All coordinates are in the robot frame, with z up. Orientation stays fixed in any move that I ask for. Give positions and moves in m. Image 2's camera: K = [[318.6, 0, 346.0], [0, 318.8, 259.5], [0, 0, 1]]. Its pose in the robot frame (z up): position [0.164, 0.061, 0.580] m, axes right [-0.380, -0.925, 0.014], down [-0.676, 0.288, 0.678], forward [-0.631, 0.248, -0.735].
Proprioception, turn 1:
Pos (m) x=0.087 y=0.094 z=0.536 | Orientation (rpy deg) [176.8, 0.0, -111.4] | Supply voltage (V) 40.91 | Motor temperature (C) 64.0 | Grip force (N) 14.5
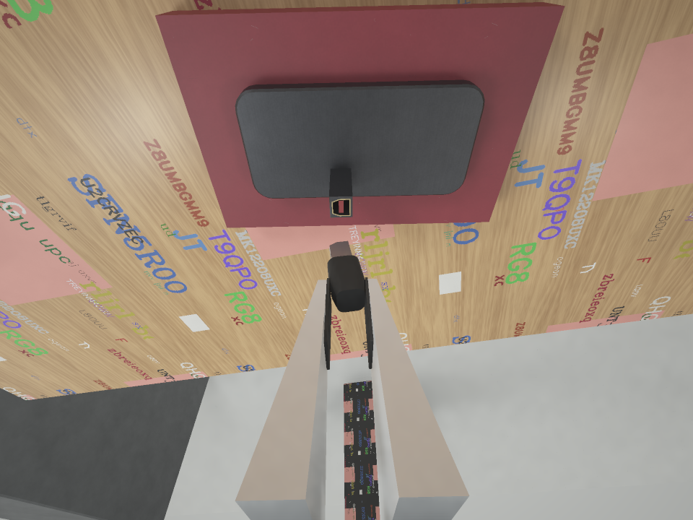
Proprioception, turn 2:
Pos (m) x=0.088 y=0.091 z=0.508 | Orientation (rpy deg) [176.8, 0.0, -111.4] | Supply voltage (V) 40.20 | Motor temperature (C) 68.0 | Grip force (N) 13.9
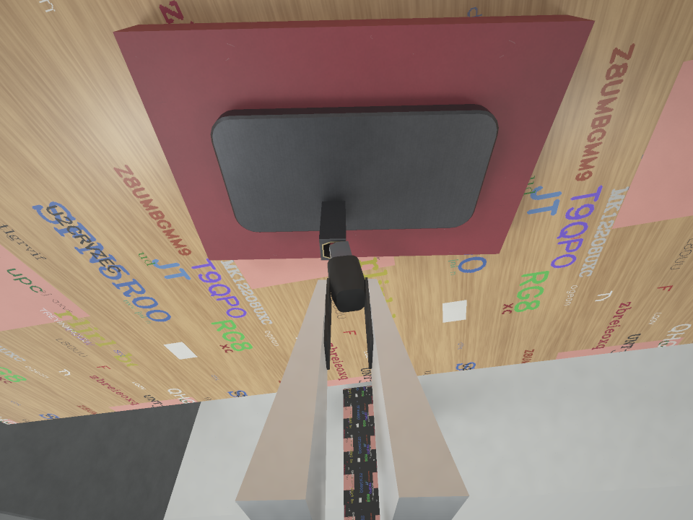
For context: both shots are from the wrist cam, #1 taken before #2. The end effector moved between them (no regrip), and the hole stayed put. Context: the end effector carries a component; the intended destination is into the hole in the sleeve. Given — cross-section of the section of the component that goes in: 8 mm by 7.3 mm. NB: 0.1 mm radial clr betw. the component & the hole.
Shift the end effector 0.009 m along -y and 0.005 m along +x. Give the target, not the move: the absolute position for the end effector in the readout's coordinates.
x=0.093 y=0.082 z=0.508
